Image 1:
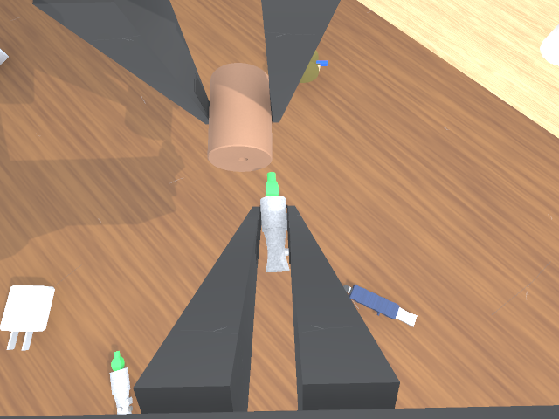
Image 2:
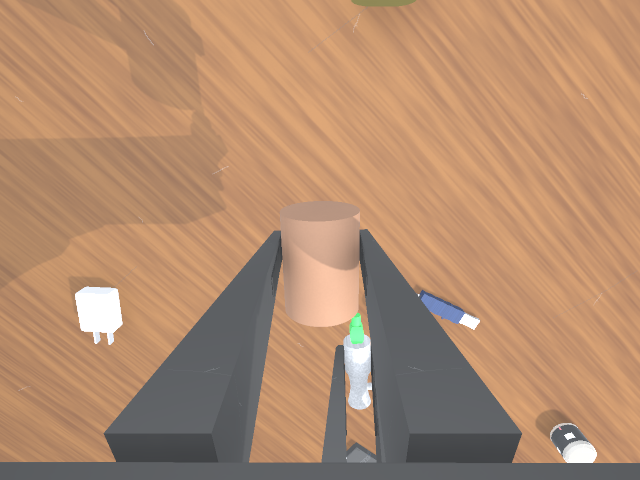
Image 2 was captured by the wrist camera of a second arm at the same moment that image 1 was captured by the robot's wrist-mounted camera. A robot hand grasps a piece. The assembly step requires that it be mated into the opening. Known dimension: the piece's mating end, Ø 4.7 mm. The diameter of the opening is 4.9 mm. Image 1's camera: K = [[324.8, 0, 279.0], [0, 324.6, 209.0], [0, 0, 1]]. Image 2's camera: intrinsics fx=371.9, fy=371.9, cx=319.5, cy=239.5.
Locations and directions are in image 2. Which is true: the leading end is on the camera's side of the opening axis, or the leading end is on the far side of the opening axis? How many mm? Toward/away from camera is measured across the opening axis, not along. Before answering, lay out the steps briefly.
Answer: Image 2: leading end at (355, 314), opening at (325, 308)
Image 1: leading end at (271, 173), opening at (243, 159)
Let g be the gap along the axis, d the offset away from image 2's camera, and s the offset to the right in image 2
s ≈ 14.4 mm
In image 2 it looks 3.3 mm out along the axis: 0.87 g - 0.49 d + 0.02 s = 3.3
In image 1 it looks 7.2 mm out along the axis: 0.91 g + 0.4 d - 0.06 s = 7.2
Solving: g = 6.5 mm, d = 5.4 mm
Final answer: 5.4 mm to the far side
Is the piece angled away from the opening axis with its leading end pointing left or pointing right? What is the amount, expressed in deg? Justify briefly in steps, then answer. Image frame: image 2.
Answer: Leading end at (355, 314)
50 mm back along its center line: (359, 397)
If it were straight, that would be at (354, 397)
The difference has a component of 4.5 px right
At about 1.88 px/mm, that's 4.5 / 1.88 = 2.4 mm
Its back end leans asin(2.4 / 50) = 3° that way, so its leading end points left
Final answer: 3° left
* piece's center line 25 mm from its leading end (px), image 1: (274, 218)
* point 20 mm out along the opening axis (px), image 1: (243, 195)
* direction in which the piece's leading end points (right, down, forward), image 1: [-0.07, -0.96, 0.27]
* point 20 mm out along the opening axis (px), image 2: (326, 344)
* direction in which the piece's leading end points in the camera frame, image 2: [-0.07, -0.94, -0.33]
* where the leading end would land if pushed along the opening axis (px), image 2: (356, 303)
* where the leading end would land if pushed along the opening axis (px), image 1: (271, 162)
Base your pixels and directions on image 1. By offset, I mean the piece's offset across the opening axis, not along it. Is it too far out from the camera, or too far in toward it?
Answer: Too far out from the camera, 3.8 mm.
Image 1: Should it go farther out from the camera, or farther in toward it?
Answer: Farther in toward the camera, 3.8 mm.
